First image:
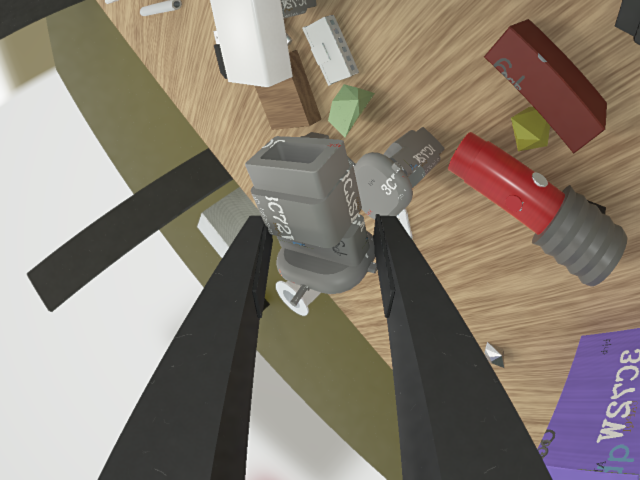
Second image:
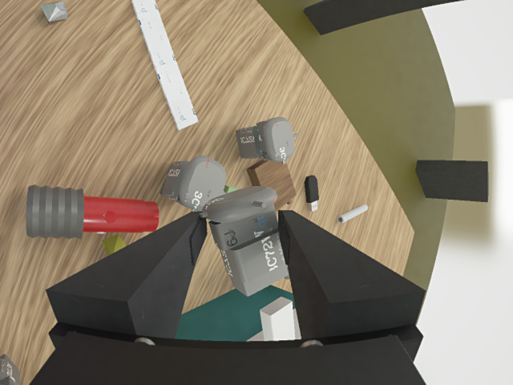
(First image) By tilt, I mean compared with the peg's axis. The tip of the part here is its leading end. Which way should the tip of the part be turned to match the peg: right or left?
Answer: Right
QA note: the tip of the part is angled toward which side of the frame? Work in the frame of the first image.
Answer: Left
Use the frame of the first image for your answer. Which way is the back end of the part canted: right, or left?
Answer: It's canted right.
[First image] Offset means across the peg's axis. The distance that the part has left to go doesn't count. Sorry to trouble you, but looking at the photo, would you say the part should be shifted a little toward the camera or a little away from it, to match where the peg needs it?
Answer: away
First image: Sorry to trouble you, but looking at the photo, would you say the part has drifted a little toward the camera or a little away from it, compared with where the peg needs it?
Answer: toward
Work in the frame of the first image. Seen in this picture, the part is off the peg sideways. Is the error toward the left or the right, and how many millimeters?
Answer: Toward the right, 6 mm
